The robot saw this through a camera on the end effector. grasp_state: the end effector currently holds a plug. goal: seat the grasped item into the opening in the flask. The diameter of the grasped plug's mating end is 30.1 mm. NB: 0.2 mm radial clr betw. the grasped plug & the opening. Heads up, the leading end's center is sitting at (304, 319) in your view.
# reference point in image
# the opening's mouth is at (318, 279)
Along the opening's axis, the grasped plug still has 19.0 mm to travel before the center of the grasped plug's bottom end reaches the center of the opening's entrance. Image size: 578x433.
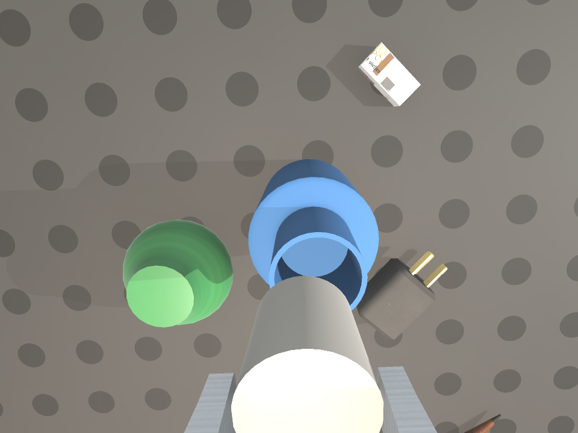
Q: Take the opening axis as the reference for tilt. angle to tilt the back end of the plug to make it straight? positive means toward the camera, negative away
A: +1.8°

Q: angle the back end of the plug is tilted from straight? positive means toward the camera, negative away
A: -1.8°
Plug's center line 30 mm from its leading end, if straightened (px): (306, 387)
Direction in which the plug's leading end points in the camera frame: [0.01, -0.29, 0.96]
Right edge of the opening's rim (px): (361, 276)
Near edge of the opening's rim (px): (315, 237)
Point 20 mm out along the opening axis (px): (321, 306)
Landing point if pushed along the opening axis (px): (303, 291)

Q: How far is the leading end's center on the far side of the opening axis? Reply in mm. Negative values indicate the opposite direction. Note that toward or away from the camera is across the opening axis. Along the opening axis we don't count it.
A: +4.2

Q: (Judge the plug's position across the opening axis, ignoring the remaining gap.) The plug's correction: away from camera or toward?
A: Toward the camera.
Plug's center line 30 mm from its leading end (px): (306, 390)
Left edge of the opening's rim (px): (274, 282)
